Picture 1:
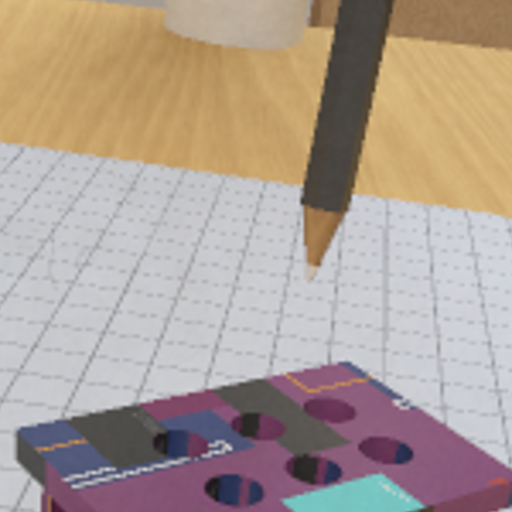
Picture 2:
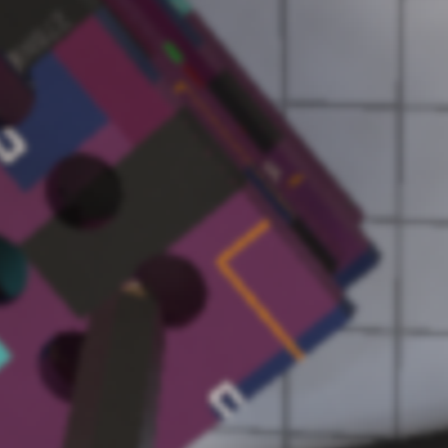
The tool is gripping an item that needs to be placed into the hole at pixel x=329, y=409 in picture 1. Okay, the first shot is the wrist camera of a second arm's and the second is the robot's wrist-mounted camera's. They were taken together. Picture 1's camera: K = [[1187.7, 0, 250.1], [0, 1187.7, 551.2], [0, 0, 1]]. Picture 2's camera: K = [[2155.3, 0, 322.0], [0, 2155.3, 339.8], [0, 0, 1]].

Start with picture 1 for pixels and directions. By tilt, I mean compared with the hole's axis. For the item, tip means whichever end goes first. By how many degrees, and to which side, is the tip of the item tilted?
3° to the left

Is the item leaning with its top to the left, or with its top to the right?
Top to the right

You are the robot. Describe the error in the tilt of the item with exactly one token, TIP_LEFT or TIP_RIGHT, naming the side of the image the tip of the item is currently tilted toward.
TIP_LEFT

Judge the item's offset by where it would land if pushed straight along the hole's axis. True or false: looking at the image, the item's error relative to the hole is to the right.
False

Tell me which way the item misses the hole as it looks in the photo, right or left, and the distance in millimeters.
Left, 6.3 millimeters

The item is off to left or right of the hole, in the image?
Left

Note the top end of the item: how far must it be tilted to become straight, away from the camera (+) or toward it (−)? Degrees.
-11°

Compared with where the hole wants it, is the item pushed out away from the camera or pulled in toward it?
Pushed out

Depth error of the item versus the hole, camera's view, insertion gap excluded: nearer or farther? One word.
farther

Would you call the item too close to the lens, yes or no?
No
